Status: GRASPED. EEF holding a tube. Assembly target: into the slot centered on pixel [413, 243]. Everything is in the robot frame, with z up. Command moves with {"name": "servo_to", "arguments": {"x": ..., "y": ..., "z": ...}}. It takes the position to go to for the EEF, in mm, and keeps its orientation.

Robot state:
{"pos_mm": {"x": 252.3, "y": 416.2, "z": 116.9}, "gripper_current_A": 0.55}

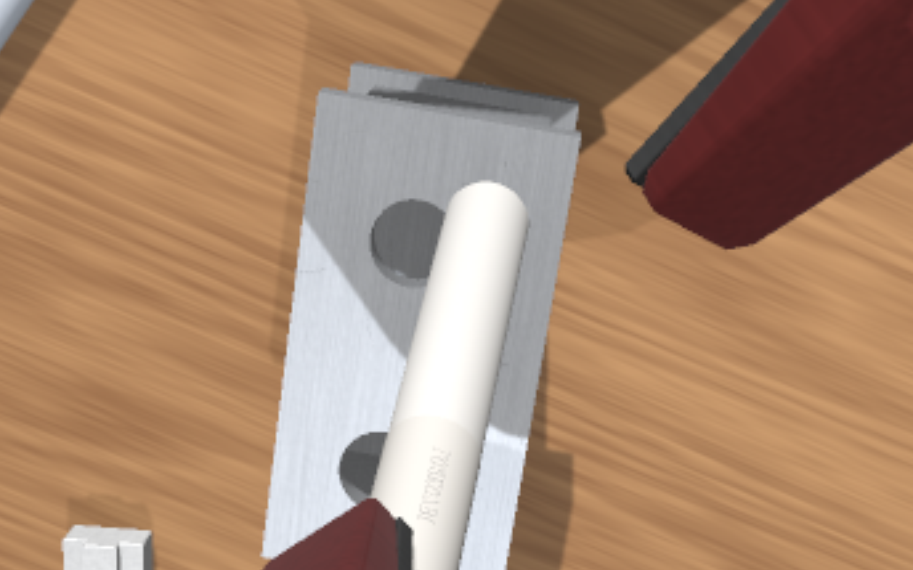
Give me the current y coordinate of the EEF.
416.2
